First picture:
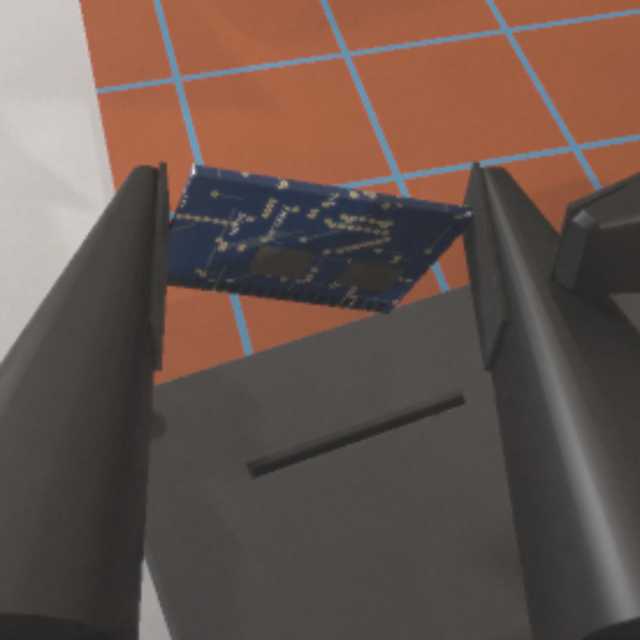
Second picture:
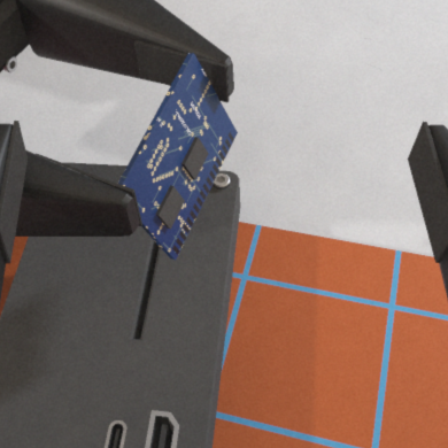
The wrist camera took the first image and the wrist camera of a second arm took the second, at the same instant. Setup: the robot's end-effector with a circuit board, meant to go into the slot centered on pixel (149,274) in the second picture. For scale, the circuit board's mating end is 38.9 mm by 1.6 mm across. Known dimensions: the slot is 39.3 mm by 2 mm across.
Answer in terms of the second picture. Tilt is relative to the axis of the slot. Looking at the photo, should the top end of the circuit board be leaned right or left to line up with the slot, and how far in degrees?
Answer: Right, 17.6°
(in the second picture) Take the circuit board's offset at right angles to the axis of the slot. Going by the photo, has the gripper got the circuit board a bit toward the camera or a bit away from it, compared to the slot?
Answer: A bit away from the camera, 6 mm.
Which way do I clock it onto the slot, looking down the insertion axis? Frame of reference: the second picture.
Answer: Counterclockwise
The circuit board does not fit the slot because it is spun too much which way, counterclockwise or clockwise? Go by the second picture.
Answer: clockwise
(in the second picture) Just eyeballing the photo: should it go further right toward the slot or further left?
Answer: It should go further left.
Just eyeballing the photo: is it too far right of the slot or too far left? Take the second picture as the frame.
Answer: It's too far right.
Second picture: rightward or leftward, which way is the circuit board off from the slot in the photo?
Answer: rightward
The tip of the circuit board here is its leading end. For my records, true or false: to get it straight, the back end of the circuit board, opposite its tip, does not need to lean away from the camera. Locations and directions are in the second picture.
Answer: False
